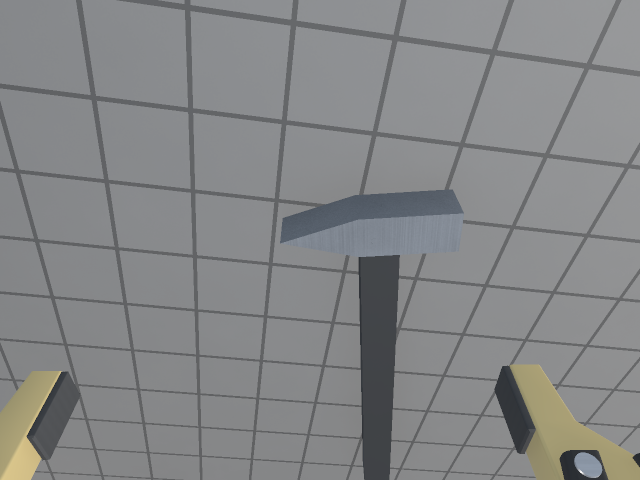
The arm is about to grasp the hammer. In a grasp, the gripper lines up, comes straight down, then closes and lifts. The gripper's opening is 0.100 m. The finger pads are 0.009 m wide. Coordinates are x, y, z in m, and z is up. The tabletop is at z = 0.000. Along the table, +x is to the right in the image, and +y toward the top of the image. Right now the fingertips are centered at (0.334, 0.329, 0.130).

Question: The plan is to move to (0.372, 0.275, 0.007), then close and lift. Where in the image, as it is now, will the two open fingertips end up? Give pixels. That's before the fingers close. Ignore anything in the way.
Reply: (279, 249) and (471, 247)

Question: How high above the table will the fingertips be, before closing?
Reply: 0.007 m

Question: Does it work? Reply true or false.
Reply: true

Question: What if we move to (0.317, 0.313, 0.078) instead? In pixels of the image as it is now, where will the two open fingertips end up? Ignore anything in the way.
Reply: (103, 286) and (390, 282)

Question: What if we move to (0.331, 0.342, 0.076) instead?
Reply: (124, 213) and (443, 209)

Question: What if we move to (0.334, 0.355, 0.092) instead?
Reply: (103, 204) and (475, 199)
